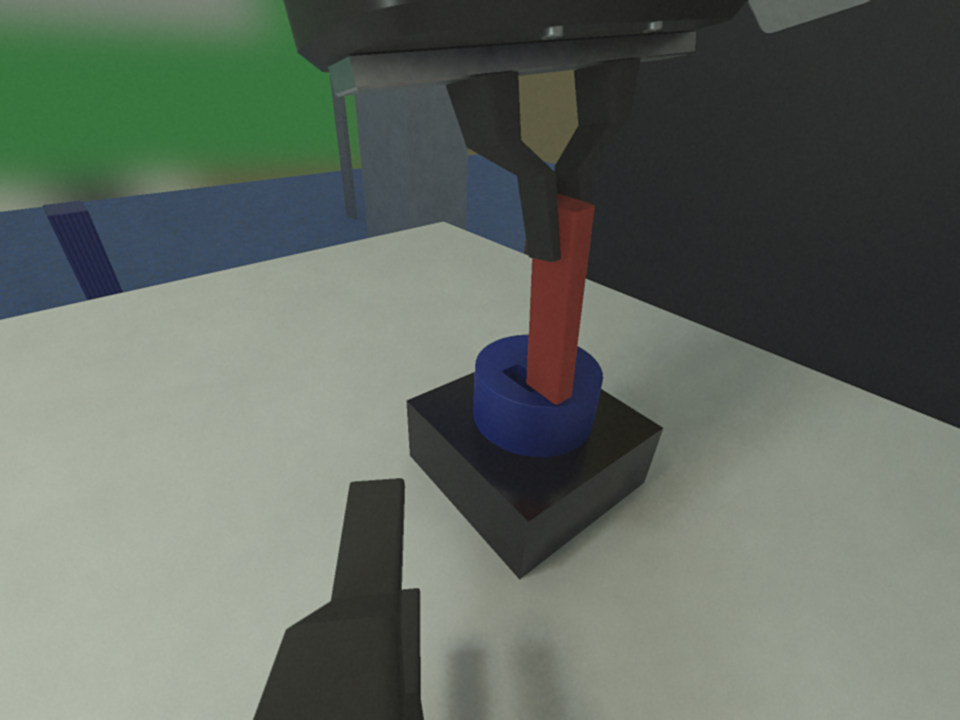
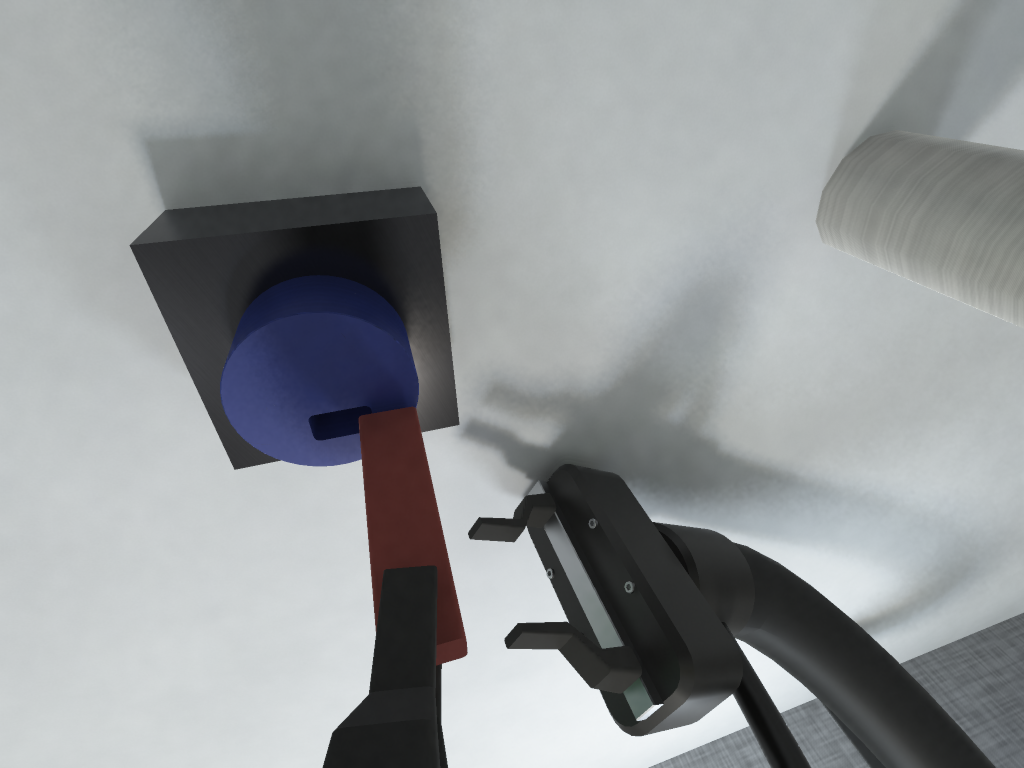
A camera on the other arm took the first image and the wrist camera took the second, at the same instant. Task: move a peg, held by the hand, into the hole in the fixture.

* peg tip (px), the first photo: (548, 388)
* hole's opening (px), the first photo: (524, 377)
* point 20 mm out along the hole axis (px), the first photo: (529, 335)
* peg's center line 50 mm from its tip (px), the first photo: (558, 269)
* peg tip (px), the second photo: (389, 421)
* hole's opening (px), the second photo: (342, 423)
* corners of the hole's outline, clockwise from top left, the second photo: (306, 416), (370, 404), (376, 429), (315, 441)
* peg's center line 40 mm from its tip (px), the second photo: (405, 529)
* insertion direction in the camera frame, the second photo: [-0.28, -0.54, 0.79]
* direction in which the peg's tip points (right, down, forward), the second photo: [-0.28, -0.61, 0.74]
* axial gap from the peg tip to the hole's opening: 3 mm
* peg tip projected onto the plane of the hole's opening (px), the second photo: (388, 415)
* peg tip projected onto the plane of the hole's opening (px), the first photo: (547, 395)
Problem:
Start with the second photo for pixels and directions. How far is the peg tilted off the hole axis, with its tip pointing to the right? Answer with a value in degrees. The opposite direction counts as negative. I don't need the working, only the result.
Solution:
-0.5
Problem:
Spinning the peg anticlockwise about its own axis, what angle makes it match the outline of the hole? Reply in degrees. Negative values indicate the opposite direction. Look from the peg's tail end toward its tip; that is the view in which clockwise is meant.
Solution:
1.0
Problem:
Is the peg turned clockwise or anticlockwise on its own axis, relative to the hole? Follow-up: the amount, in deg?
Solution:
clockwise, 1.0°
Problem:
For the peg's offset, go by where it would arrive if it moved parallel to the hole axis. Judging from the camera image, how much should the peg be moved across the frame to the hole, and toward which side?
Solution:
14 mm toward the left
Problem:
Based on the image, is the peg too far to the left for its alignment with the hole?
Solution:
No
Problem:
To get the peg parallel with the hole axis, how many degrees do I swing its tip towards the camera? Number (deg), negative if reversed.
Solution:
-4.9
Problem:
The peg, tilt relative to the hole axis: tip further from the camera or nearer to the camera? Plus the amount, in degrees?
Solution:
nearer, 4.9°
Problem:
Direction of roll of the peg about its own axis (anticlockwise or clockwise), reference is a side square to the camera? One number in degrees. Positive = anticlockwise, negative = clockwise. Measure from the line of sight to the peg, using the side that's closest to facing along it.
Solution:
1.6
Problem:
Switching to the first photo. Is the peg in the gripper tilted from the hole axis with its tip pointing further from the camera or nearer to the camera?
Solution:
further
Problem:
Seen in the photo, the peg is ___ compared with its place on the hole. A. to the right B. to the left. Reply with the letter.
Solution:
A
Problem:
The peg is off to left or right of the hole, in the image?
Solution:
Right
